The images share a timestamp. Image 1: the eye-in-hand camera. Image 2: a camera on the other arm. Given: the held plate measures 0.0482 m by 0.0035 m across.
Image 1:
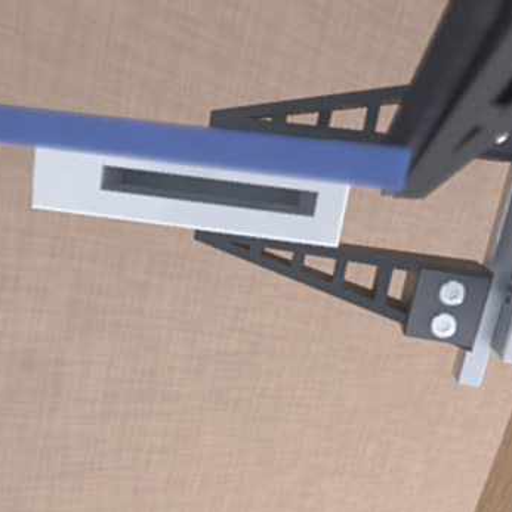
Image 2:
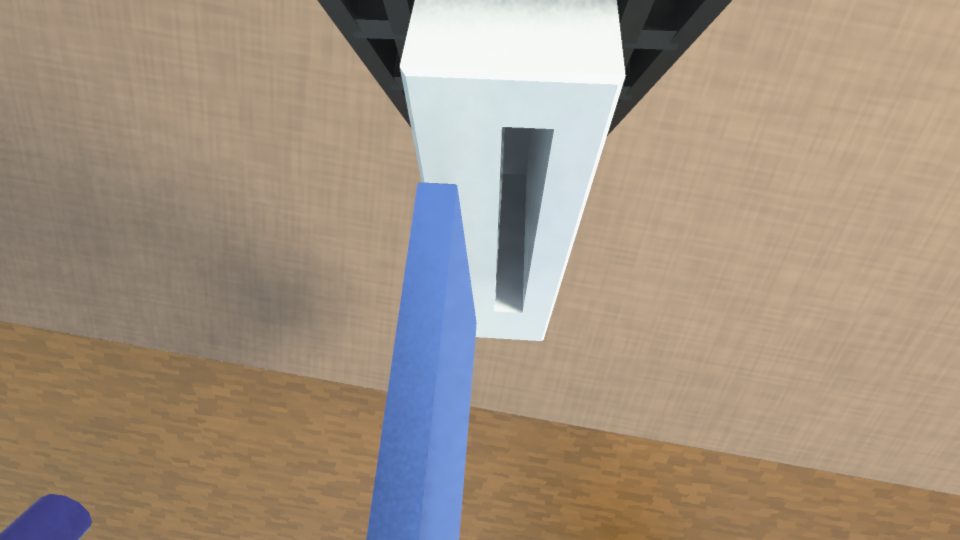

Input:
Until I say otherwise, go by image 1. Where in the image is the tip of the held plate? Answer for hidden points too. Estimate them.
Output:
(243, 159)
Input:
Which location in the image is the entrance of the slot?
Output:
(208, 190)
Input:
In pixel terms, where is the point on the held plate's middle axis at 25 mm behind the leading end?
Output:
(228, 156)
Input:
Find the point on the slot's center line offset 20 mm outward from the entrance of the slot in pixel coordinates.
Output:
(206, 195)
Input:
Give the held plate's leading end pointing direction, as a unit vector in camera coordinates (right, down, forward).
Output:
[0.22, -0.31, 0.93]
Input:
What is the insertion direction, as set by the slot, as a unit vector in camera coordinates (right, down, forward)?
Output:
[0.09, -0.34, 0.94]
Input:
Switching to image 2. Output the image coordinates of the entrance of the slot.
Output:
(515, 247)
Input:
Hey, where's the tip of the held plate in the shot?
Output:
(457, 276)
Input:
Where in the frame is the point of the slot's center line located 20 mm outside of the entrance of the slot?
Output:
(510, 372)
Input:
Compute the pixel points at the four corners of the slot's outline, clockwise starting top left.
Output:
(501, 126), (554, 129), (522, 312), (494, 311)
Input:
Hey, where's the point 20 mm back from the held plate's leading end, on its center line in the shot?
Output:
(442, 431)
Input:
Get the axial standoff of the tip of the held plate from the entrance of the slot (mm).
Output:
9.2
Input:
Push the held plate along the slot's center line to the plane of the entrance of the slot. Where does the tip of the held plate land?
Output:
(463, 220)
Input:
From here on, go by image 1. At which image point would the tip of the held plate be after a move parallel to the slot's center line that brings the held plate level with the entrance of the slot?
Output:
(242, 159)
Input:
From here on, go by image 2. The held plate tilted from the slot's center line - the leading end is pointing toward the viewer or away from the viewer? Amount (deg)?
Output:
7.8° toward
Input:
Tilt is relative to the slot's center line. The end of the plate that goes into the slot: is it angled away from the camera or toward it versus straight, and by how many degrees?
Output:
Toward the camera, 7.8°
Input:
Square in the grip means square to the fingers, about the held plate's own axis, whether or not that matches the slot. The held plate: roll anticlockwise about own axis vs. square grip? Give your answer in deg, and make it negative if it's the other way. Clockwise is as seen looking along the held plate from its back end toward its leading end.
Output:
-4.1
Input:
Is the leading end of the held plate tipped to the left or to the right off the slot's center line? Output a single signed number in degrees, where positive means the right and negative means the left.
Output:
0.3
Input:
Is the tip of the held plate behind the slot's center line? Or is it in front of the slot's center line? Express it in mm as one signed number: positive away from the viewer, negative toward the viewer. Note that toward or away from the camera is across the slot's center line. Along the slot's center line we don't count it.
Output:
-6.5
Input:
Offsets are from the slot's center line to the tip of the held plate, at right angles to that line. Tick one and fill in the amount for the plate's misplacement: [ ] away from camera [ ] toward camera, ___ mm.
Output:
Toward camera, 6.5 mm
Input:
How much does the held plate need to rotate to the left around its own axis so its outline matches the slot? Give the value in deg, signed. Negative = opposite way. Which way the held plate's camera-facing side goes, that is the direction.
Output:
-0.4
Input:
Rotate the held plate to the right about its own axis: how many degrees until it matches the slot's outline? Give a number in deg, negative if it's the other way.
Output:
0.4
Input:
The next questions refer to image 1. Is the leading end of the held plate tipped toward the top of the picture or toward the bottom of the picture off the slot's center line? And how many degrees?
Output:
1.5° down
